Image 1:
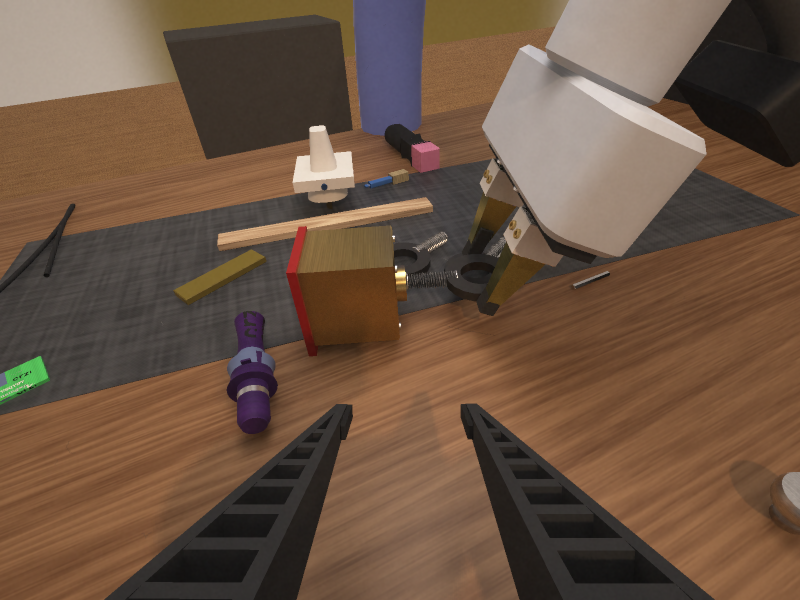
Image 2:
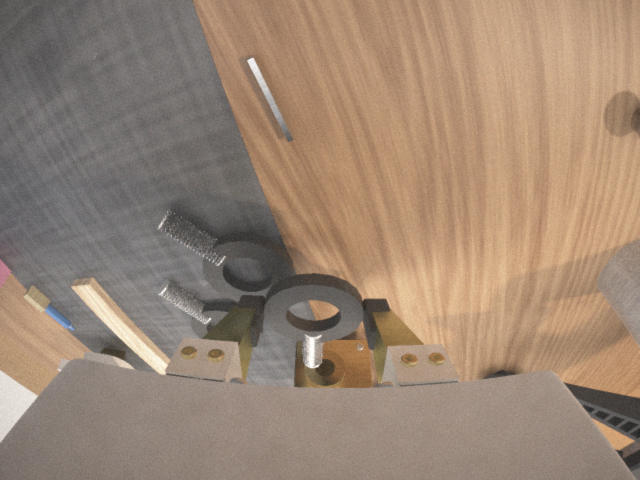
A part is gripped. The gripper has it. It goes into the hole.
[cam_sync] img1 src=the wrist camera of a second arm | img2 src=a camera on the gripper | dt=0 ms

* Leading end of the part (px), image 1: (406, 281)
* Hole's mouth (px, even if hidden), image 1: (405, 283)
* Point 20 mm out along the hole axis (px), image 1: (439, 280)
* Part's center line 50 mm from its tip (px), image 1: (489, 275)
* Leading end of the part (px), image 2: (312, 359)
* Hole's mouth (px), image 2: (325, 367)
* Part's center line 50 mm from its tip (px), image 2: (313, 301)
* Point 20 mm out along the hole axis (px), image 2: (326, 348)
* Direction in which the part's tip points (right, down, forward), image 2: [-0.03, 0.74, 0.67]
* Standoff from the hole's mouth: 0.8 mm
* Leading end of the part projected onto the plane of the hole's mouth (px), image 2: (312, 360)
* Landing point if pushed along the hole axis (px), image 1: (405, 281)
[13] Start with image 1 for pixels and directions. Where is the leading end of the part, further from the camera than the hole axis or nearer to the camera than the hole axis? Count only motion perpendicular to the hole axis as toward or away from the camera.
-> Further
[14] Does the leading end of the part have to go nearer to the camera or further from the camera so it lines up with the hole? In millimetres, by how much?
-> Nearer, 7.5 mm
